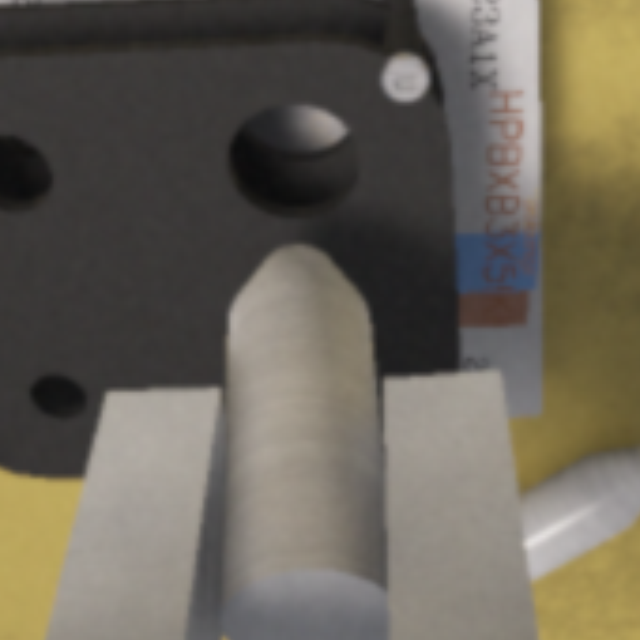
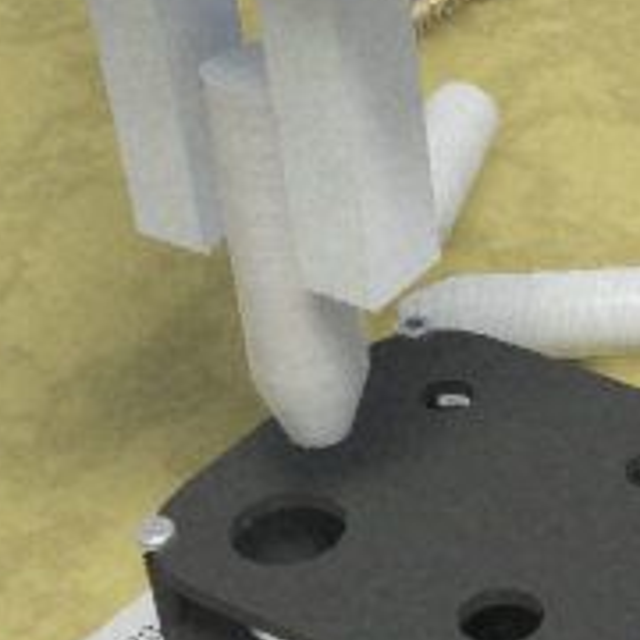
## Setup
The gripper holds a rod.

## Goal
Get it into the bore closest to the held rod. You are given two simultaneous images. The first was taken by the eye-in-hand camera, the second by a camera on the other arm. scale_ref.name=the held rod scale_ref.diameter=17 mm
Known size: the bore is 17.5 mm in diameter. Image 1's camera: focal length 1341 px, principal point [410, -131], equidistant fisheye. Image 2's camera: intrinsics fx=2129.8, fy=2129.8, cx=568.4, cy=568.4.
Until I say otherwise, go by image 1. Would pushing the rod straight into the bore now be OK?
Not yet. Tilt the rod's tail end 3.0 degrees to the left and 2.9 degrees nearer to the camera, pivoting on its tip. Shift the rod 1.5 mm to the left and 9.7 mm nearer to the camera. Then slide it straight in.
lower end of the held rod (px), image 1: [297, 273]
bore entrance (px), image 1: [293, 163]
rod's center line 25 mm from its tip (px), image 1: [302, 406]
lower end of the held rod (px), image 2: [319, 430]
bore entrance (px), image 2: [287, 527]
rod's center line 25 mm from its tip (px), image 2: [296, 278]
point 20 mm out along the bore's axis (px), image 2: [267, 416]
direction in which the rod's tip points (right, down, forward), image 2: [0.06, 0.81, 0.58]
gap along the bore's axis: 11.5 mm
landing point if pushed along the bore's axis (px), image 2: [330, 492]
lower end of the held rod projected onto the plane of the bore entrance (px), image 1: [300, 225]
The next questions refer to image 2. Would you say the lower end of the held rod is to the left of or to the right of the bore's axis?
right
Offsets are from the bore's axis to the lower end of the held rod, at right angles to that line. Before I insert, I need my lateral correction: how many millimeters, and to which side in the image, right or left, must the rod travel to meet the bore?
7.0 mm, left
